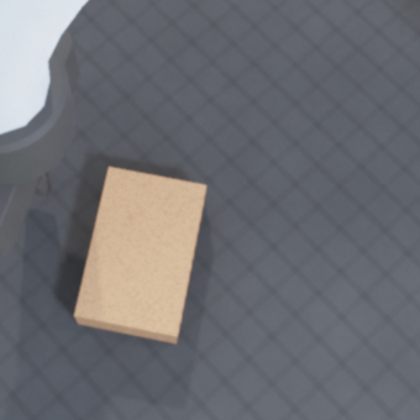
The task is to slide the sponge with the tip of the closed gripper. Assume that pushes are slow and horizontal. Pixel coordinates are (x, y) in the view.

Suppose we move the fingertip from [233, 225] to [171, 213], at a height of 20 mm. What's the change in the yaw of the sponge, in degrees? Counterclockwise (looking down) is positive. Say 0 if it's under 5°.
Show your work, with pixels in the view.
In the view, it goes mostly left.
The center of mass is at [142, 254].
The push's line passes above the center of mass.
Pushing left, above the center of mass, turns it counterclockwise.
Answer: 21
